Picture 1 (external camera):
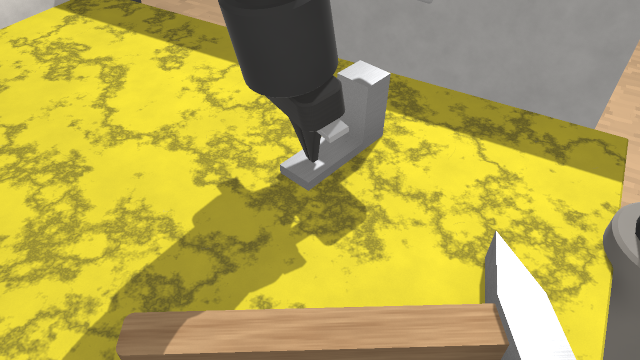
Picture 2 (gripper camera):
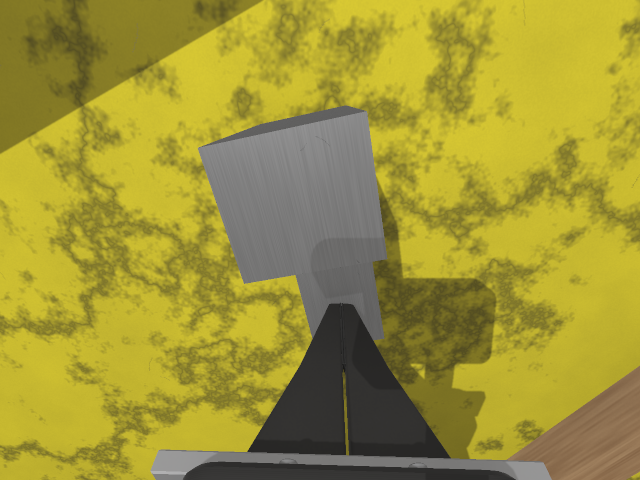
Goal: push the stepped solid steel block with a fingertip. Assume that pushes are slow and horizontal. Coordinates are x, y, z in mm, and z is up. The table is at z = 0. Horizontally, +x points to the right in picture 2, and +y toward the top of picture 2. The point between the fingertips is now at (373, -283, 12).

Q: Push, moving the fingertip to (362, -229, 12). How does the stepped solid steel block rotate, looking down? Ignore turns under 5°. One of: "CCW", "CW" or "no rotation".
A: no rotation

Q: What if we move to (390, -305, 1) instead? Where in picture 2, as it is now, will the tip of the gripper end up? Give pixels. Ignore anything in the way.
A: (371, 330)

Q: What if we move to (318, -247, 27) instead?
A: (201, 248)
